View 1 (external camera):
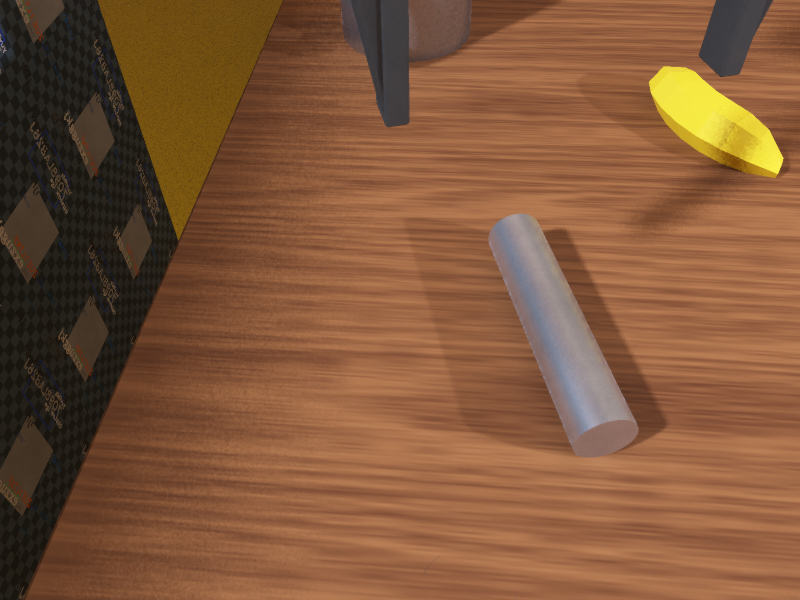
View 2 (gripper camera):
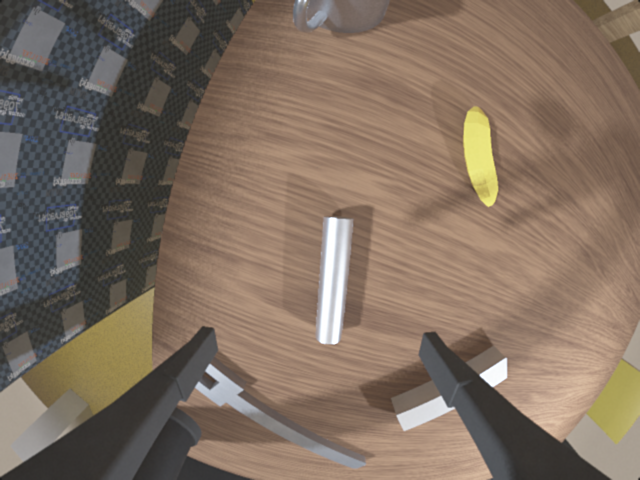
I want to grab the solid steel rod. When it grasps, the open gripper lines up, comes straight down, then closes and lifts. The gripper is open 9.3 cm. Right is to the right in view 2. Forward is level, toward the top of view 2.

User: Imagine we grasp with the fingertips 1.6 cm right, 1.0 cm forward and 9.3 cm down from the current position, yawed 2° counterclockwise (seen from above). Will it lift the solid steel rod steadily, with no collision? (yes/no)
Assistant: no
